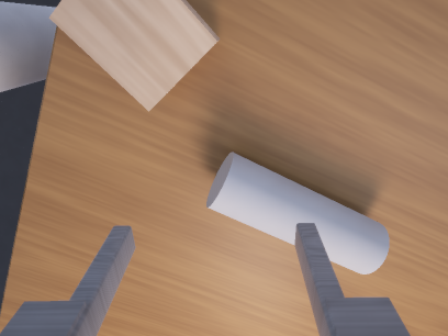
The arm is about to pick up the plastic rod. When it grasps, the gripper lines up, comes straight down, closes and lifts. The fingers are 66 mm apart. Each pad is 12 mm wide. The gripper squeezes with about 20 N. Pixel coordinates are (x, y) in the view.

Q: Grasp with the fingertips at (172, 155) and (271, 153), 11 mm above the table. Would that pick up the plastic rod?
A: No.
